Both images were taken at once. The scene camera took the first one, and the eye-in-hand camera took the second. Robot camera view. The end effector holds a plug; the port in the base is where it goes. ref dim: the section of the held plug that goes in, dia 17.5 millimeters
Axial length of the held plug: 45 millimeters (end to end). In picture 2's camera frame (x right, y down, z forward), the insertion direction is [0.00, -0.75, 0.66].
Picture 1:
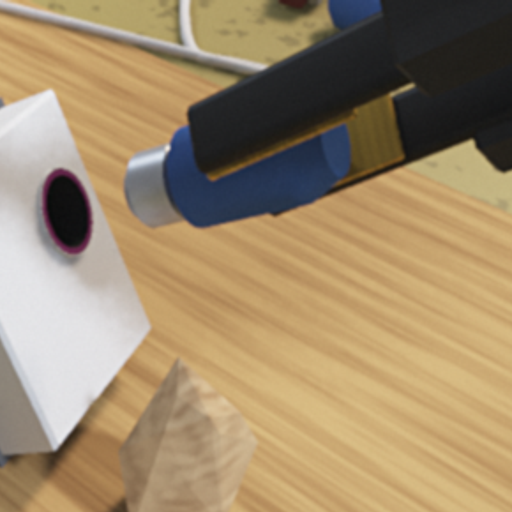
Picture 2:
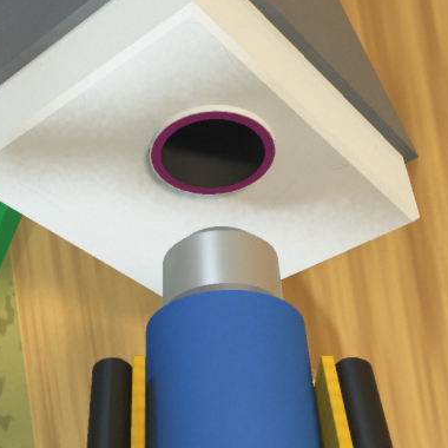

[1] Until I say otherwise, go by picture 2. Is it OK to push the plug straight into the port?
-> Yes. It's lined up and straight, so push it straight in.
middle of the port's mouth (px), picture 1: x=67, y=211
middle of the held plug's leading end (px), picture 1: x=138, y=192
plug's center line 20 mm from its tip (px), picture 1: x=219, y=171
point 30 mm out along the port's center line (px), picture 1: x=179, y=181
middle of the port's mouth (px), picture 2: x=212, y=155
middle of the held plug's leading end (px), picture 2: x=219, y=249
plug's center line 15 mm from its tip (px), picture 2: x=225, y=337
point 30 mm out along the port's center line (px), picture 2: x=223, y=309
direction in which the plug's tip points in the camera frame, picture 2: [0.00, -0.76, 0.65]
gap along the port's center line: 19 mm
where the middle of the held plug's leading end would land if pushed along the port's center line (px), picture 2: x=212, y=155
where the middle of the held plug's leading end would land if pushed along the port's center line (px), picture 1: x=67, y=211
